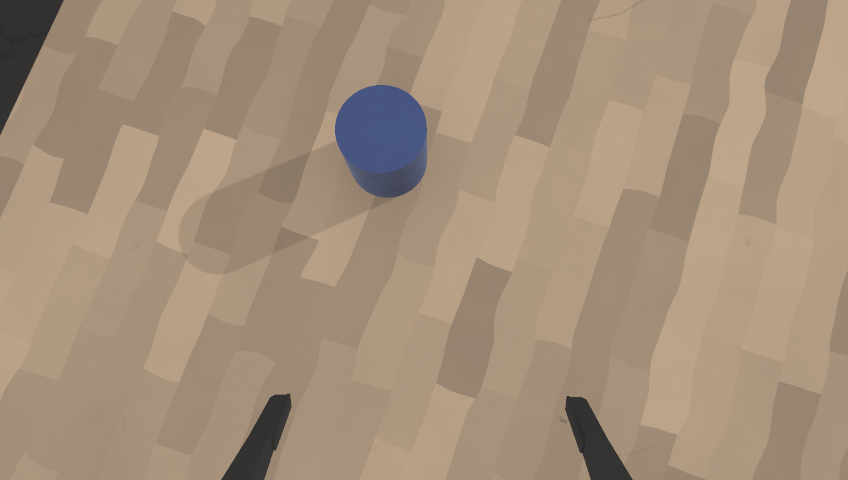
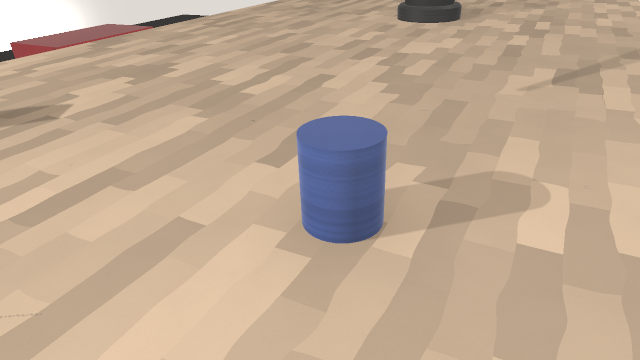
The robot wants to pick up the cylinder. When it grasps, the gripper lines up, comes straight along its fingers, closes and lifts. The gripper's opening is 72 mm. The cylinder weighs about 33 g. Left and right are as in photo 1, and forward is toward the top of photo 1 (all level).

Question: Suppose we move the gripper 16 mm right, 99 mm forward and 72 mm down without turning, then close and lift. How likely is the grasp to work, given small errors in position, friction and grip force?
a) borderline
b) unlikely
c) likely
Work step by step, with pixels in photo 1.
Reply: Open fingertips: (378, 133) and (553, 133)
Their height above the table: 18 mm
Way in: a finger hits the cylinder at (372, 151).
Answer: b
